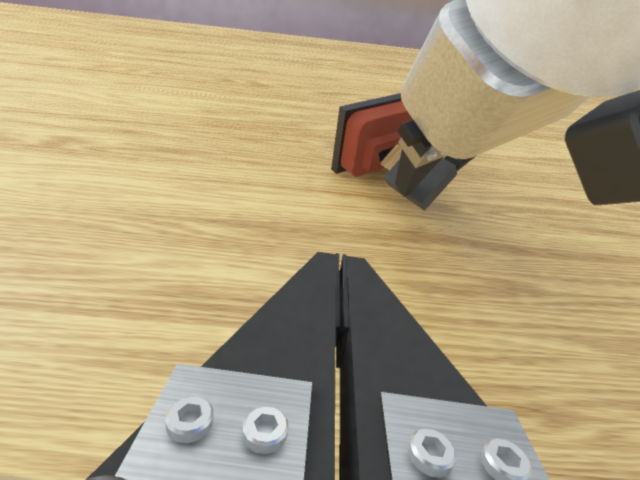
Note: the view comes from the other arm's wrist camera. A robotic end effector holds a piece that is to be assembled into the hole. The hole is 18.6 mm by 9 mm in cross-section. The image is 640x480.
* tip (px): [390, 156]
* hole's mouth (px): [388, 154]
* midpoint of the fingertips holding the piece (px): [423, 180]
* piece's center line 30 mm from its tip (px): [426, 180]
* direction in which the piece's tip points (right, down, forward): [-0.62, -0.59, 0.52]
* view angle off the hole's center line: 55 degrees
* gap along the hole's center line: 1.8 mm
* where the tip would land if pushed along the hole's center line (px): [388, 154]
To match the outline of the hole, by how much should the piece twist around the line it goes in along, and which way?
Clockwise, 39°.
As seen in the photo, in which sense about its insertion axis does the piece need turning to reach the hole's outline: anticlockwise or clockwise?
clockwise
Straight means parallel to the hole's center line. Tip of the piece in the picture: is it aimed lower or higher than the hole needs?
lower
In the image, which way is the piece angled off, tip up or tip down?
Tip down
